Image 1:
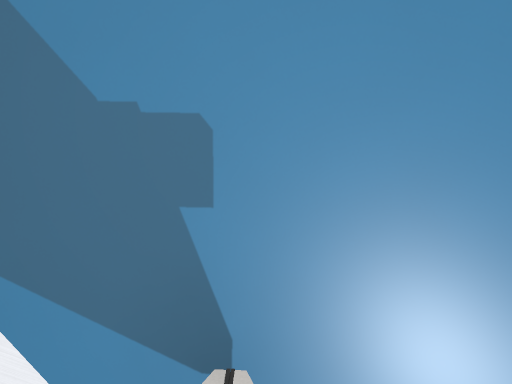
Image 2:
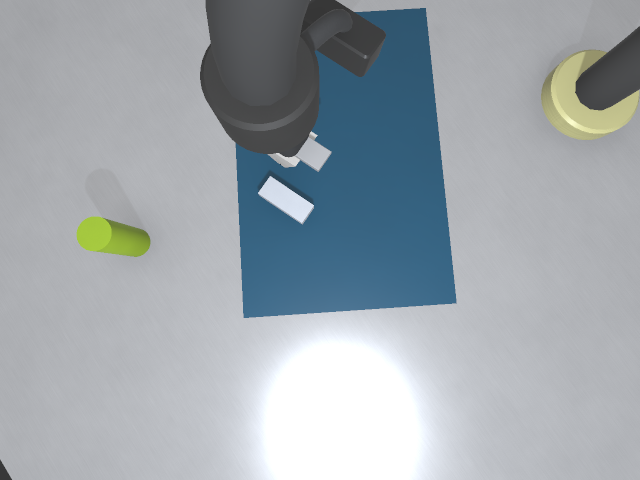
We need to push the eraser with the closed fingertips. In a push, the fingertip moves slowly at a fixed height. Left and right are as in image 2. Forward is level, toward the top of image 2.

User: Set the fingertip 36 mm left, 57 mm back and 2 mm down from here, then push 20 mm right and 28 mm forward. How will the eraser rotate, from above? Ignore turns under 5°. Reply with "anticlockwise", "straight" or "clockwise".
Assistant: clockwise
